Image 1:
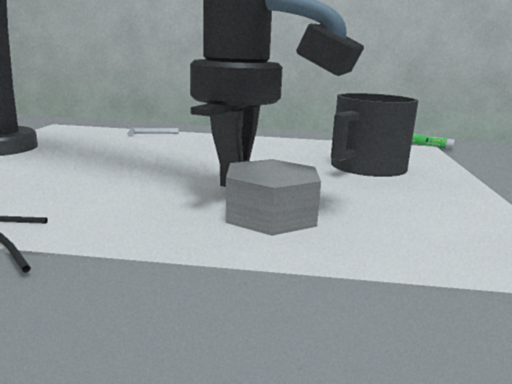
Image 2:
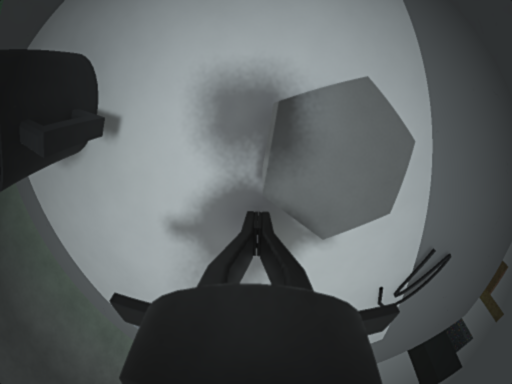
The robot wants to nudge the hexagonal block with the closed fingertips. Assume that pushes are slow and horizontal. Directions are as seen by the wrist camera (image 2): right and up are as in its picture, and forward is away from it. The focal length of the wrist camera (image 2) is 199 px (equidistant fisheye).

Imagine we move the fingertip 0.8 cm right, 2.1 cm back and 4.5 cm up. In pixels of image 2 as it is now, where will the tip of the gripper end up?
(272, 151)

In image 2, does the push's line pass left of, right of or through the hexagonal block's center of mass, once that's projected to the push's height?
Left of it

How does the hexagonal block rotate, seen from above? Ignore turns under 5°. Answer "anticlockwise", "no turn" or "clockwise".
clockwise
